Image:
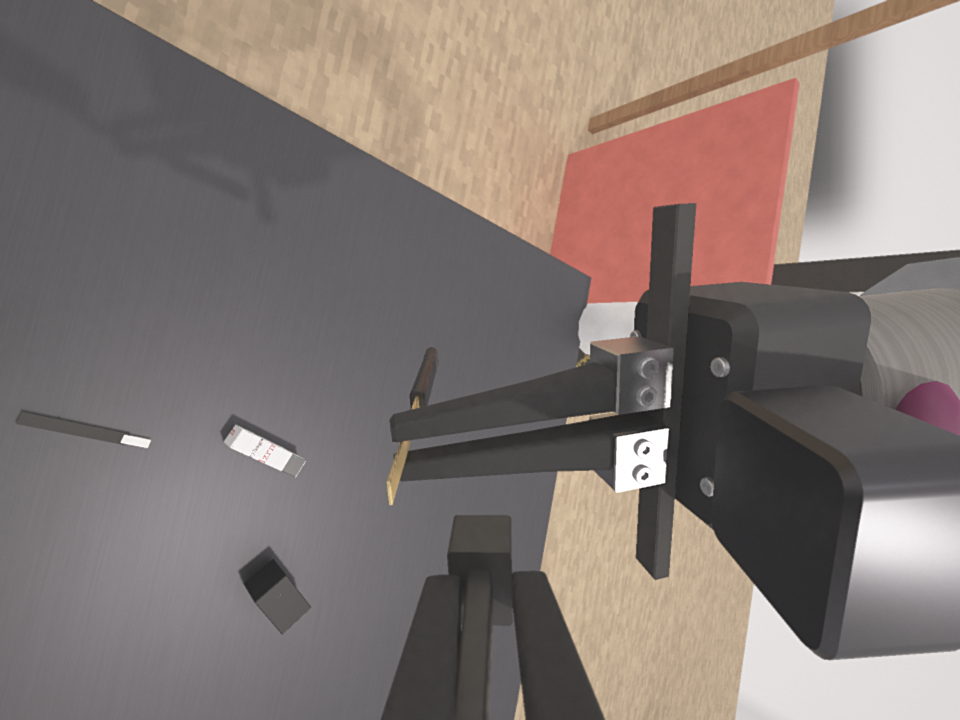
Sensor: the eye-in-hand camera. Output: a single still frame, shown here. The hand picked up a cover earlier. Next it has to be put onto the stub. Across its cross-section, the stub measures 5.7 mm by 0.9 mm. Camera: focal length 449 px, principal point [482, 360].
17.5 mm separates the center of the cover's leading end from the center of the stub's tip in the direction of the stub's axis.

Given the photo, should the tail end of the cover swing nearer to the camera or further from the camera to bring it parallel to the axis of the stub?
Nearer
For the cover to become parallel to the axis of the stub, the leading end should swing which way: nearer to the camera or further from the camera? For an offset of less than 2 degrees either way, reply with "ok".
Further
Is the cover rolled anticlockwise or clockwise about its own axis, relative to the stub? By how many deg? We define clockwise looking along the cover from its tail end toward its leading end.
Clockwise, 1 degree
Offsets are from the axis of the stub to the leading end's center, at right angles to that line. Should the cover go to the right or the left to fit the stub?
It should go to the left.
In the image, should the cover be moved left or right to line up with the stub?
Left
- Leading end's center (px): [483, 548]
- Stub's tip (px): [389, 494]
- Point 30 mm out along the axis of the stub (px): [353, 606]
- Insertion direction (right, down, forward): [-0.03, -0.26, 0.96]
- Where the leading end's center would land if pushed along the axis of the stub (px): [481, 493]
